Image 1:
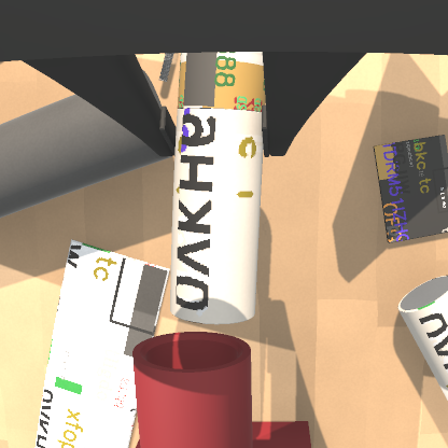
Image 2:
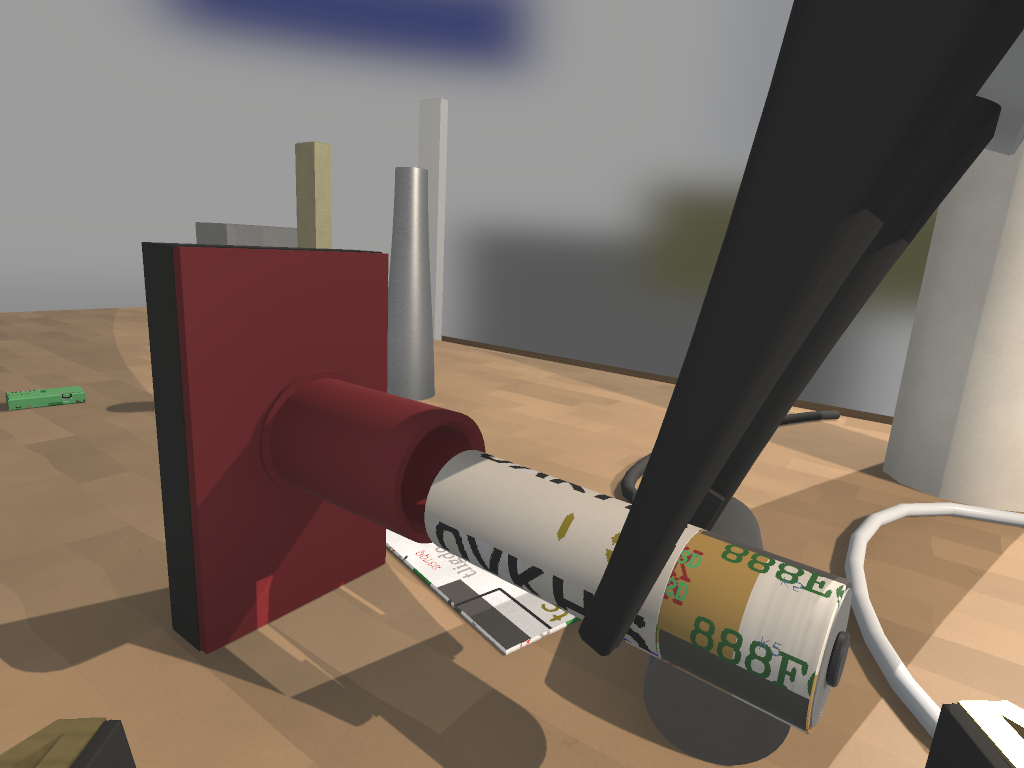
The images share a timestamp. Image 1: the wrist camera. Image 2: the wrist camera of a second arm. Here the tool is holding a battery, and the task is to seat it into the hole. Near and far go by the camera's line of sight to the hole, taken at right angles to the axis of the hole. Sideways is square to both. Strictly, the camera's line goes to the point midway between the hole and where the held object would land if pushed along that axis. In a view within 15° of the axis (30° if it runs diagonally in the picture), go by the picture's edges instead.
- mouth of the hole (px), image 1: (191, 350)
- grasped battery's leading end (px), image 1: (212, 312)
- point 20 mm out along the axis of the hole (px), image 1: (188, 273)
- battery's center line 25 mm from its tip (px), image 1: (216, 212)
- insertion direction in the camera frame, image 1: [0.00, 1.00, 0.07]
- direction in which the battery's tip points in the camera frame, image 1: [-0.05, 1.00, 0.06]
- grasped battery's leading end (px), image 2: (461, 498)
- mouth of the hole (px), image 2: (443, 477)
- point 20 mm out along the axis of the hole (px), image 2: (516, 503)
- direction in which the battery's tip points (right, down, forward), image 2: [-0.77, -0.19, 0.60]
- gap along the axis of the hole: 10 mm
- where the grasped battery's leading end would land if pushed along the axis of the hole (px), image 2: (426, 485)
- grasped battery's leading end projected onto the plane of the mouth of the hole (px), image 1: (213, 350)
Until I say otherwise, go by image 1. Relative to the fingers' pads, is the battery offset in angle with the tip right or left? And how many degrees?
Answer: 3° left
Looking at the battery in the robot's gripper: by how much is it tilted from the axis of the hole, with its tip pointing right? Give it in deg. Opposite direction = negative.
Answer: -3
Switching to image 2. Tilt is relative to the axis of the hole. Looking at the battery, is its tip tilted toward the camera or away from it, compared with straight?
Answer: away
